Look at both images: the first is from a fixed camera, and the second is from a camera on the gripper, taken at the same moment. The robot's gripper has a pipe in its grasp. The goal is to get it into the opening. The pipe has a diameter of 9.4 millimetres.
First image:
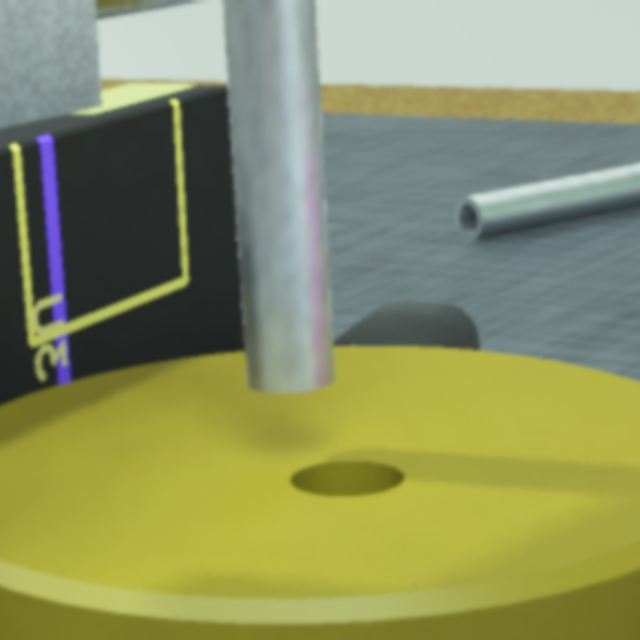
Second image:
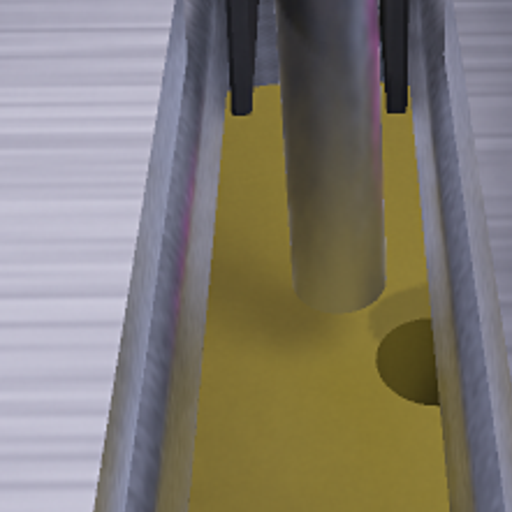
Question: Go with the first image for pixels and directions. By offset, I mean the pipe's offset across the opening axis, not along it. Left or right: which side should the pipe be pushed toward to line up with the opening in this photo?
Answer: right

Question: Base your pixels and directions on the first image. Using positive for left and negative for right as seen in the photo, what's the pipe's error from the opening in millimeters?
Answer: +6 mm

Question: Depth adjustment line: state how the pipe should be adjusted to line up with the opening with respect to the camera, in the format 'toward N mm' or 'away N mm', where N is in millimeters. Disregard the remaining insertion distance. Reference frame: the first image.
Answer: toward 8 mm

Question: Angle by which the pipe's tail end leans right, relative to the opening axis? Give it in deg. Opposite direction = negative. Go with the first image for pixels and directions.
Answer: -1.3

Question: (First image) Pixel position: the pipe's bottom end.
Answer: [290, 381]

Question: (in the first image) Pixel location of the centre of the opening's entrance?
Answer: [347, 478]

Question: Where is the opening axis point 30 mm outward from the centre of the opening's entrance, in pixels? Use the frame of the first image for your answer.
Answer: [339, 196]

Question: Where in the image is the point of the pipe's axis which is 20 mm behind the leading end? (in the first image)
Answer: [280, 198]

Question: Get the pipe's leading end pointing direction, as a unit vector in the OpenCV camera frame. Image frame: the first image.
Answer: [0.11, 0.94, 0.31]

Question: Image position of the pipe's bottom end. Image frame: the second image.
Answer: [339, 279]

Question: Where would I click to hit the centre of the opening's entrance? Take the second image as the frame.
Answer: [434, 360]

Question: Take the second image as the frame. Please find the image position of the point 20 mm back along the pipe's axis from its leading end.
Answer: [331, 116]

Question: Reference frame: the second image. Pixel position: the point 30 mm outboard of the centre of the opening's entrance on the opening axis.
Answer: [440, 117]

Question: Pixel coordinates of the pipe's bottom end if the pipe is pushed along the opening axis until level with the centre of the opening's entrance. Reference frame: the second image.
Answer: [340, 344]

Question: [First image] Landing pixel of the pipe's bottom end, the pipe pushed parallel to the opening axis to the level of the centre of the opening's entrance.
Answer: [293, 456]

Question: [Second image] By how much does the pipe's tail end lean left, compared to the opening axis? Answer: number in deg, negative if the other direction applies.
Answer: +1.7

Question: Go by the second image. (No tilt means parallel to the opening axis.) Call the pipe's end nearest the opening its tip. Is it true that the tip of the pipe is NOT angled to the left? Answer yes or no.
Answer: yes

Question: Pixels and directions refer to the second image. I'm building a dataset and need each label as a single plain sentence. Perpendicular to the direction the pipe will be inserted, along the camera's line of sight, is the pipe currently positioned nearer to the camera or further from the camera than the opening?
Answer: It is positioned further from the camera.

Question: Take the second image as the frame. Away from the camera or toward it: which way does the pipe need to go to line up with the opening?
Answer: toward
